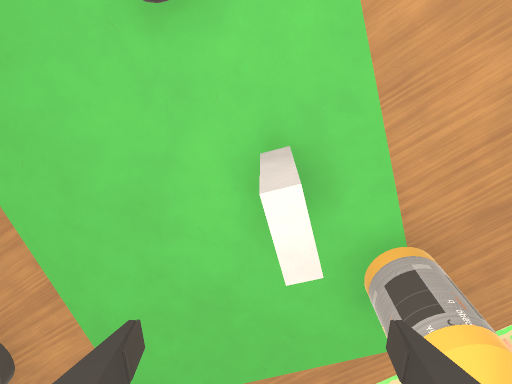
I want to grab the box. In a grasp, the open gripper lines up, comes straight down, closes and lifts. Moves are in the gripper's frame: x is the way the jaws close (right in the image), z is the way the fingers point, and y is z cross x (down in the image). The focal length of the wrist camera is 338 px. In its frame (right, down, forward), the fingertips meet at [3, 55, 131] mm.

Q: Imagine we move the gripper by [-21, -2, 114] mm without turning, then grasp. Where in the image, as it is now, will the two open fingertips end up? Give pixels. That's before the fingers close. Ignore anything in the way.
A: [165, 207] and [300, 207]

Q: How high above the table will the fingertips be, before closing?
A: 45 mm

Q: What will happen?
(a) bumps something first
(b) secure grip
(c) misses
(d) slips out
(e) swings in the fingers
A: a
